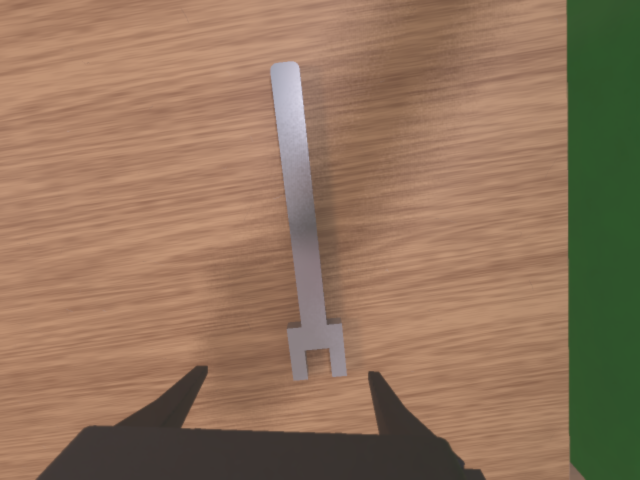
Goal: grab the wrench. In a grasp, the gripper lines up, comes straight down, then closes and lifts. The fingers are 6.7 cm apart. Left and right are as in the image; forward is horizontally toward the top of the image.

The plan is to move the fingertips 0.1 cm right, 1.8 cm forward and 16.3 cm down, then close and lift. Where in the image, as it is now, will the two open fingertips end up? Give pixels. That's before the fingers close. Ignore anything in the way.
[268, 245] and [343, 248]

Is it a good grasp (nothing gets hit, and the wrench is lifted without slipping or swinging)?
Yes.

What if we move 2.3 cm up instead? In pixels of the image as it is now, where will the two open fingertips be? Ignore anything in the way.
[185, 408] and [377, 414]

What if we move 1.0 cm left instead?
[183, 370] and [344, 375]

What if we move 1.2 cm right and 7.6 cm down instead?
[266, 301] and [370, 305]

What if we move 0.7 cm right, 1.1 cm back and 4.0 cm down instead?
[247, 344] and [370, 348]
